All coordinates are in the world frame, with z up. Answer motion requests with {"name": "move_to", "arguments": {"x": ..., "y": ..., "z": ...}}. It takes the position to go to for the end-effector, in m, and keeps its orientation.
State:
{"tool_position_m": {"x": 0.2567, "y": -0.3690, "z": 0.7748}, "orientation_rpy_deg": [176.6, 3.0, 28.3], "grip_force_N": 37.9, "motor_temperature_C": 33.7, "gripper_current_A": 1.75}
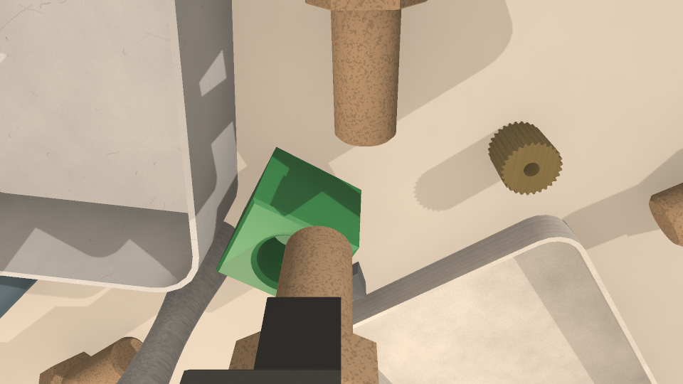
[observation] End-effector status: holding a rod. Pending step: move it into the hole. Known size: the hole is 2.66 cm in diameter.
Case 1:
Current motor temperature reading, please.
33.7 C
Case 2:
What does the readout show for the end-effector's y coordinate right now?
-0.3690 m
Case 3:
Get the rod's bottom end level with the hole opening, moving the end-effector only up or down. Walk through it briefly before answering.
Now at {"x": 0.2567, "y": -0.3690, "z": 0.7748}
Move by {"x": 0.0000, "y": 0.0000, "z": -0.0072}
x: 0.2567 + 0.0000 = 0.2567
y: -0.3690 + 0.0000 = -0.3690
z: 0.7748 - 0.0072 = 0.7676
So: {"name": "move_to", "arguments": {"x": 0.2567, "y": -0.3690, "z": 0.7676}}
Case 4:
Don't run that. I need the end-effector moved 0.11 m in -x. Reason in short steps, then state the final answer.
Now at {"x": 0.2567, "y": -0.3690, "z": 0.7748}
Move by {"x": -0.1100, "y": 0.0000, "z": 0.0000}
x: 0.2567 - 0.1100 = 0.1467
y: -0.3690 + 0.0000 = -0.3690
z: 0.7748 + 0.0000 = 0.7748
So: {"name": "move_to", "arguments": {"x": 0.1467, "y": -0.3690, "z": 0.7748}}
